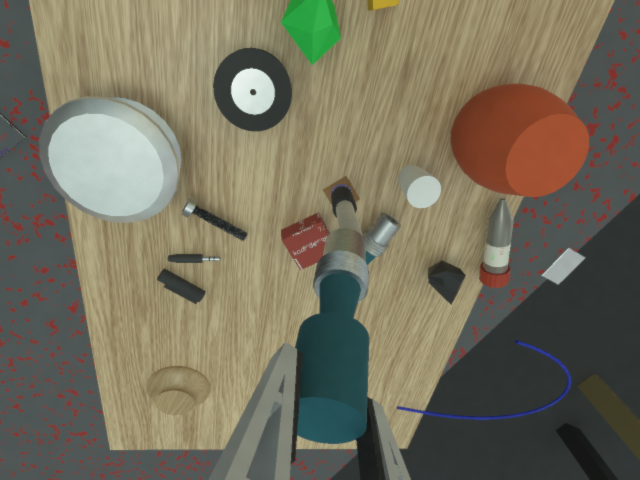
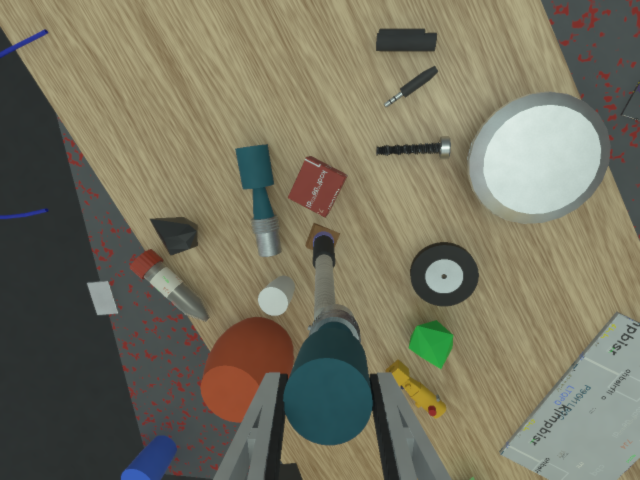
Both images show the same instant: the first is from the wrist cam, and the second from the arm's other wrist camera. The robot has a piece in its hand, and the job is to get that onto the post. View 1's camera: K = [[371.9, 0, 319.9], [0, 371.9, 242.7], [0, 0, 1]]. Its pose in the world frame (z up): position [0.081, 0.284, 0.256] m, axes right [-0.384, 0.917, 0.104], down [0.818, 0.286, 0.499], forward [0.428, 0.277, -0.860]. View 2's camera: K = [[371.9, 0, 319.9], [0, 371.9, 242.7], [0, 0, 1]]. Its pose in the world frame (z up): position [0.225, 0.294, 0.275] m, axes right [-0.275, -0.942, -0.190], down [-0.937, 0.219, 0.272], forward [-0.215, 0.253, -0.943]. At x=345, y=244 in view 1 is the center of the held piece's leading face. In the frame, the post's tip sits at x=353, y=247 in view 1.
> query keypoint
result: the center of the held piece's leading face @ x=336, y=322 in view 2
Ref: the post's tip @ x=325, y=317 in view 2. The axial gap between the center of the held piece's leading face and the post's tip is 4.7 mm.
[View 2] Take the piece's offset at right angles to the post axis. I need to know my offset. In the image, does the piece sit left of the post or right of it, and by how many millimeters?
Right of it, 5.3 mm

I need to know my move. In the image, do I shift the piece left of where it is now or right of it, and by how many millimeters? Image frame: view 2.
Left of it, 5.3 mm

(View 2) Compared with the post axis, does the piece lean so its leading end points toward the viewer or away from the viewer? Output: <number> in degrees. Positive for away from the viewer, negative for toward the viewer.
18

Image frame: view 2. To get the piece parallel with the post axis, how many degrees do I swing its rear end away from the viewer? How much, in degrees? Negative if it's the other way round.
18
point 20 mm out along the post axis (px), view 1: x=358, y=265
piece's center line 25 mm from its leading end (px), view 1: x=340, y=282
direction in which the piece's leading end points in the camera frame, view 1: [0.13, -0.59, 0.80]
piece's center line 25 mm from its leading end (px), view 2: x=334, y=338
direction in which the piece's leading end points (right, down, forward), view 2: [0.07, -0.05, 1.00]
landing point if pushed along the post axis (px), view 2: x=336, y=317
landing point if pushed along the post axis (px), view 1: x=345, y=240

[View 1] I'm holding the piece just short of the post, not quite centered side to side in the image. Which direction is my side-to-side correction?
Rightward.
